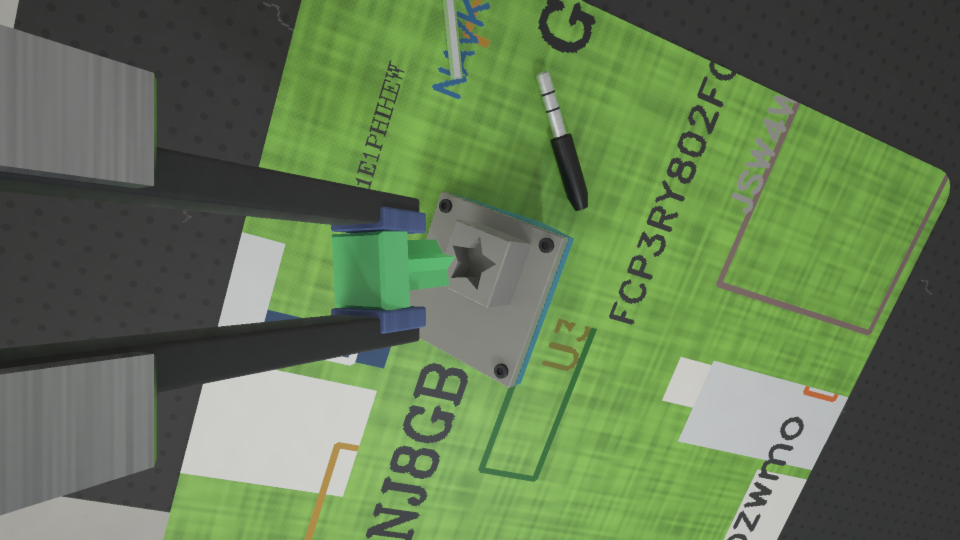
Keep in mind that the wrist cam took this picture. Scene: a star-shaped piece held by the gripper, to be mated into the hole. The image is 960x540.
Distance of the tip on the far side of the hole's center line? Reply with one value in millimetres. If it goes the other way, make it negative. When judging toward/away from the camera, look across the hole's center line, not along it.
0

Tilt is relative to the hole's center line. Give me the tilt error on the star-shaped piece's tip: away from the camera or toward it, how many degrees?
Toward the camera, 6.7°

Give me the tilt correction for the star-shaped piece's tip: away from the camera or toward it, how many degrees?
Away from the camera, 6.7°

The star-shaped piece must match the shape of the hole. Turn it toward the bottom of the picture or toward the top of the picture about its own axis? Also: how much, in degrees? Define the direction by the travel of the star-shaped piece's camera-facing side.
Down, 21.3°

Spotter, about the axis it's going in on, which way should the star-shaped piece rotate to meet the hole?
Clockwise
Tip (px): (437, 264)
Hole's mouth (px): (471, 262)
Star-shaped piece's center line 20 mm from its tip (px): (396, 267)
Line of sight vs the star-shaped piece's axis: 41.0°
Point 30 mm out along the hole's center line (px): (427, 261)
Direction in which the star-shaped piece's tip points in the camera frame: [0.59, -0.06, 0.80]
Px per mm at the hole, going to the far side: 2.2
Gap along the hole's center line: 25 mm
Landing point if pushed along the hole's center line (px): (472, 265)
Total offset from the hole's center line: 1 mm
